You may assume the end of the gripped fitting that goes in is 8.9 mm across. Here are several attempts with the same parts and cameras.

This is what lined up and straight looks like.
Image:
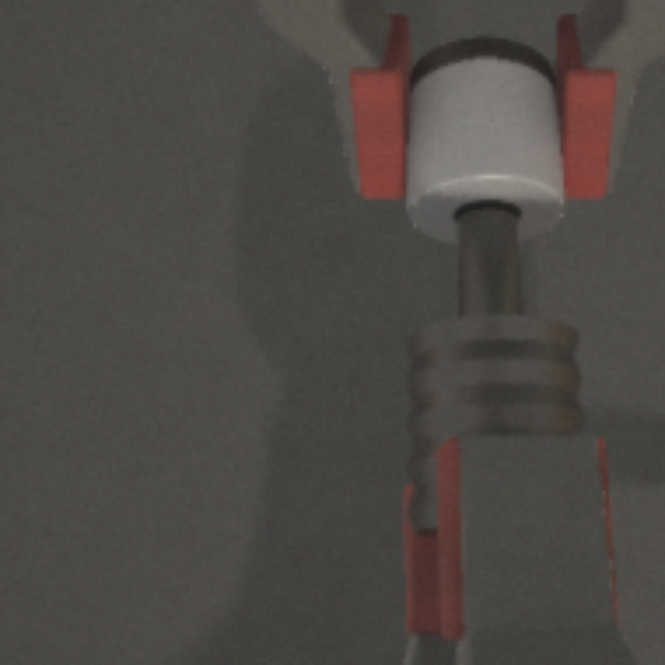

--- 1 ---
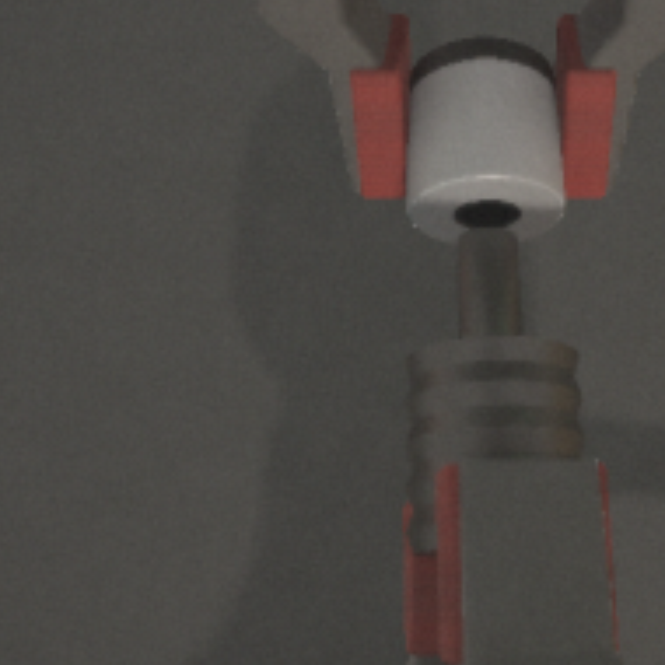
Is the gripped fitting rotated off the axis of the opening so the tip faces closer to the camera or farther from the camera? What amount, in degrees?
0°
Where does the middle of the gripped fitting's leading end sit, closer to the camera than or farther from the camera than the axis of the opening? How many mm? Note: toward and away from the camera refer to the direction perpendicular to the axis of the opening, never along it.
0.0 mm
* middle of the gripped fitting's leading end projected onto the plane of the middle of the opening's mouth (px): (486, 215)

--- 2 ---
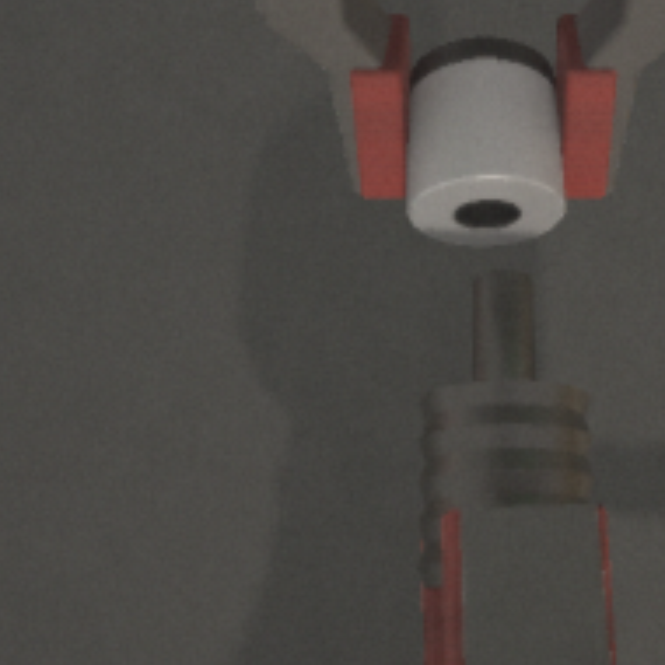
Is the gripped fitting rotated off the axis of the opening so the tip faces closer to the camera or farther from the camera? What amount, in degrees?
0°
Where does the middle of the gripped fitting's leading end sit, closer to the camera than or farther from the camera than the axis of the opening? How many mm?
4.7 mm farther
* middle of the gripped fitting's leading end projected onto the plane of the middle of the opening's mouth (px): (500, 228)

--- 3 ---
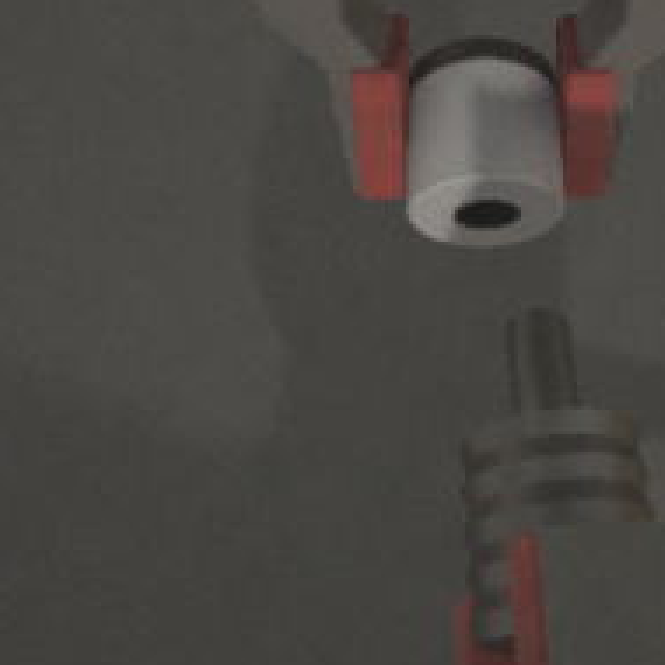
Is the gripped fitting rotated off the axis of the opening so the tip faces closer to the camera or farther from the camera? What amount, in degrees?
11° farther
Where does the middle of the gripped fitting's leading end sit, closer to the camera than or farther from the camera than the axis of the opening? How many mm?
1.4 mm farther
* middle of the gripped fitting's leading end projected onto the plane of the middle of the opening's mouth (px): (530, 217)

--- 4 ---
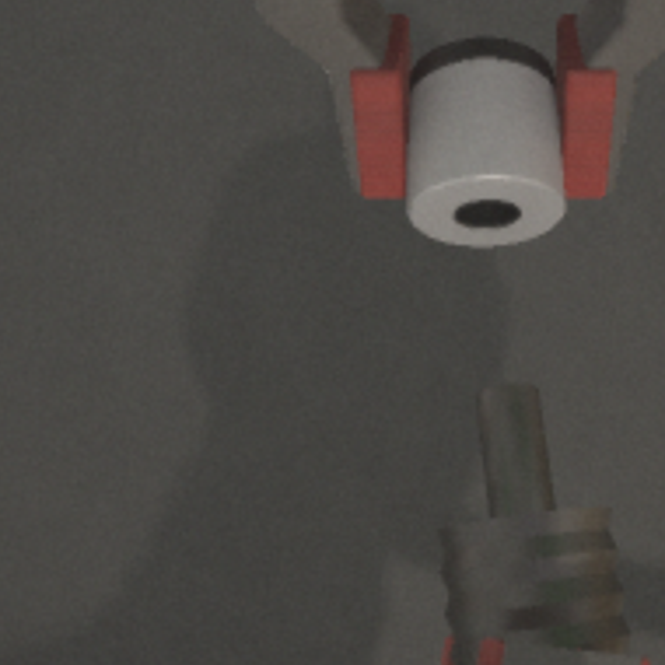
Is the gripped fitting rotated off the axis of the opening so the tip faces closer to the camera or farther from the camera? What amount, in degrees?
1° closer
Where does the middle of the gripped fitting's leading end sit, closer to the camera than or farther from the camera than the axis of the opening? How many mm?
4.4 mm farther
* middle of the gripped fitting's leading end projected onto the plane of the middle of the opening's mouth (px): (498, 227)

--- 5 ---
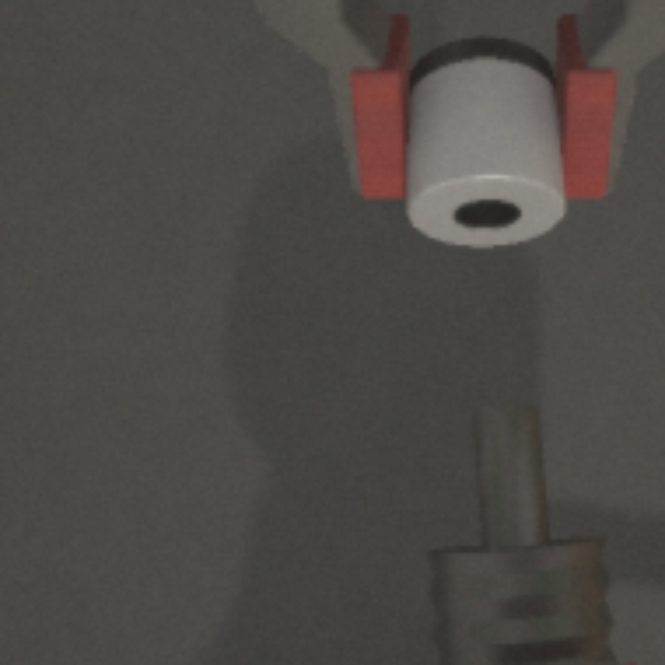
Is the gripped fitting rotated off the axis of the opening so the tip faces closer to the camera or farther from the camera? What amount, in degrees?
7° closer
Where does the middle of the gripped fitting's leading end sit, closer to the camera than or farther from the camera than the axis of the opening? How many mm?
1.1 mm farther
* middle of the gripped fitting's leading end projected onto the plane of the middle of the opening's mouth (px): (496, 217)

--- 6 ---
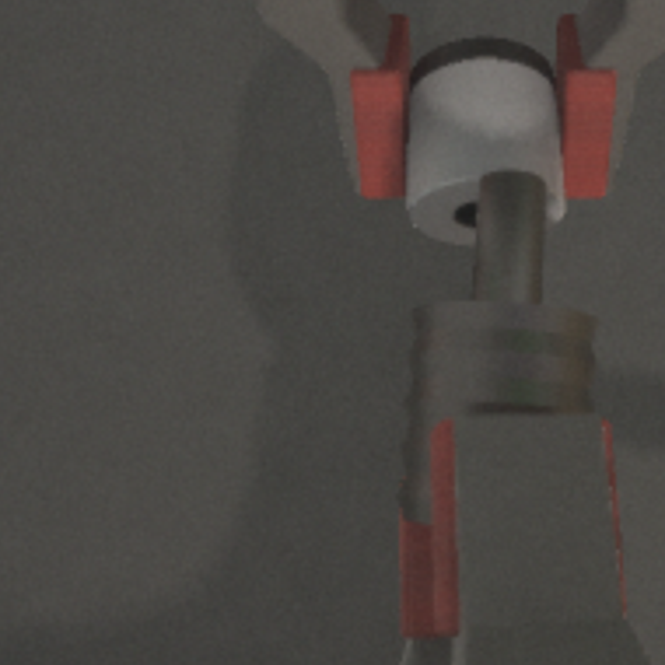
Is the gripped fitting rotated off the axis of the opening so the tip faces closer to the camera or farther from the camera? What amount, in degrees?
9° closer
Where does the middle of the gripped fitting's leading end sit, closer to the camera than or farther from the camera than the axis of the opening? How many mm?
13.2 mm closer
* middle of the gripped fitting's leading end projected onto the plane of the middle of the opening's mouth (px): (512, 170)

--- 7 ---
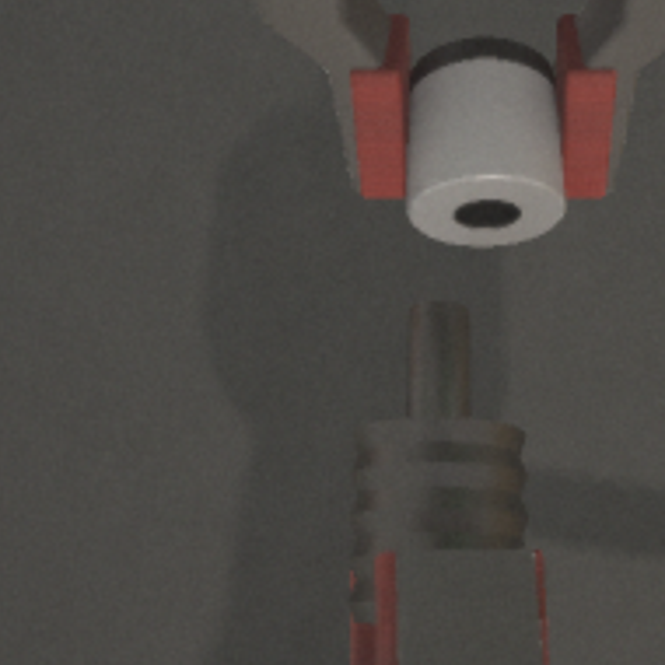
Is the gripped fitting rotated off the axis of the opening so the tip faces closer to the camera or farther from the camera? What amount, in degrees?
0°
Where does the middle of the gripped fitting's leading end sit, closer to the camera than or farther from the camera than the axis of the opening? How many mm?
4.1 mm farther
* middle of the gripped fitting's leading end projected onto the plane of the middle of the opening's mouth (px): (438, 228)
